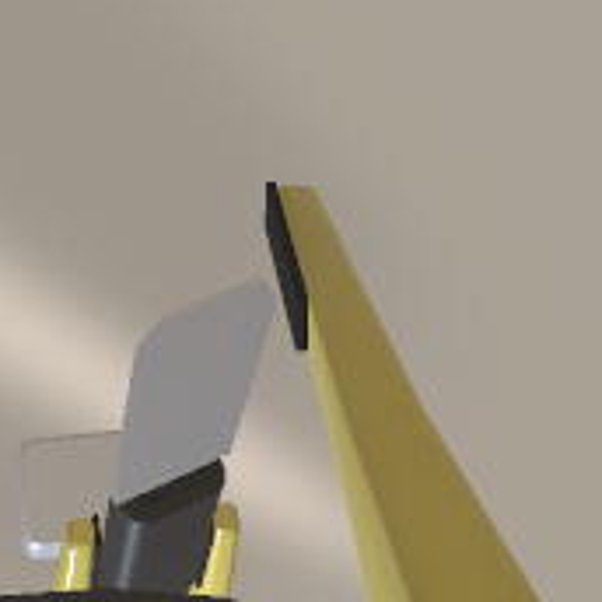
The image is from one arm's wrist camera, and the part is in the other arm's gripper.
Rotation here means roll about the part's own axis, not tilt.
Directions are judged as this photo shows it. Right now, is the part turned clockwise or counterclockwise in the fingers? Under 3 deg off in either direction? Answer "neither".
counterclockwise

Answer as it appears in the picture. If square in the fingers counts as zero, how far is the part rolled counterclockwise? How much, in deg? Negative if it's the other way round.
18

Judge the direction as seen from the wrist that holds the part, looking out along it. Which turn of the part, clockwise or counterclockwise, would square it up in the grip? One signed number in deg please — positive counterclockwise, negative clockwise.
18

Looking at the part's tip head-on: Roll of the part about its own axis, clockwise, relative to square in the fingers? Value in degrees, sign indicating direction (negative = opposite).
-18
